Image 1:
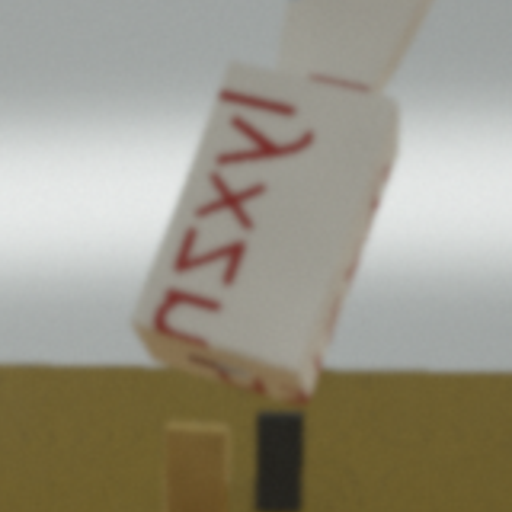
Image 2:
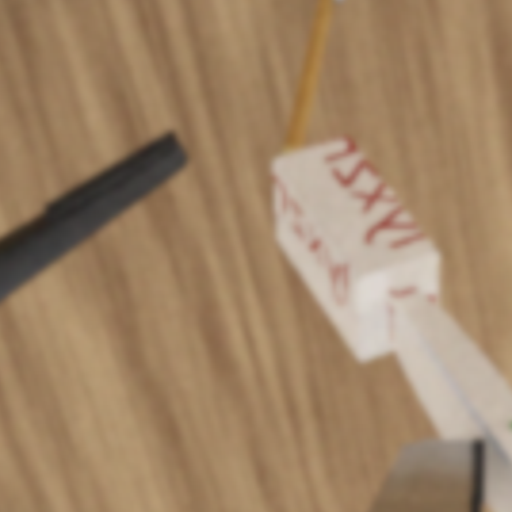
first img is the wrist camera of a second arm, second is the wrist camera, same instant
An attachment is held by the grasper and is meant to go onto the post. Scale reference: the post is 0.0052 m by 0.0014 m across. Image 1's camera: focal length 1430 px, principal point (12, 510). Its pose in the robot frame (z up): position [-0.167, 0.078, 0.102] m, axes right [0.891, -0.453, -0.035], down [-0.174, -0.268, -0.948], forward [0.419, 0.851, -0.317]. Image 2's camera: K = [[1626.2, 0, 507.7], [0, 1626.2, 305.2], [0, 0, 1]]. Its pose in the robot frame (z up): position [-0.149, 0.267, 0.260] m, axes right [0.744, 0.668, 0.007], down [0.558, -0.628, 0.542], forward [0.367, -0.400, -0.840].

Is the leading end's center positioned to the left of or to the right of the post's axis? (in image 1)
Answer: Right
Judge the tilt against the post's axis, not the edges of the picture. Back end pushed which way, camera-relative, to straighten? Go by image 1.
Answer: Toward the camera.
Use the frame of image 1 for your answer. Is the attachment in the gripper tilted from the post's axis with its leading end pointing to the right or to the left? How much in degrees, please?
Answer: Left, 20°
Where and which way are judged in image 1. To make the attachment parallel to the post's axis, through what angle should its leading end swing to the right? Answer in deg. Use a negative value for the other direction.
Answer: 20
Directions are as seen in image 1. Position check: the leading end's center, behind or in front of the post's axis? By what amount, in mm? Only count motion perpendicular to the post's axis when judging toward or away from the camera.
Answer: Behind, 3 mm
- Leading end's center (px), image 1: (218, 366)
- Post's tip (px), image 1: (196, 423)
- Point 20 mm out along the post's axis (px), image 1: (198, 176)
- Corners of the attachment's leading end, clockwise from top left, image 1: (126, 321), (296, 372), (307, 408), (150, 360)
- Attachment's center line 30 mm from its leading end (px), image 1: (340, 43)
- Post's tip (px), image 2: (289, 166)
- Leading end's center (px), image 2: (312, 188)
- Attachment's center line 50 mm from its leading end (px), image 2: (507, 458)
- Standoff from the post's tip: 4 mm
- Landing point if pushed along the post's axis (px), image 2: (315, 173)
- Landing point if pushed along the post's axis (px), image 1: (218, 414)
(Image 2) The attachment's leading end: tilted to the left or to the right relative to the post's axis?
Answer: Left
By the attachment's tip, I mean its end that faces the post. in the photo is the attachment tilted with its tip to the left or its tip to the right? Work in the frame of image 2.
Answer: left
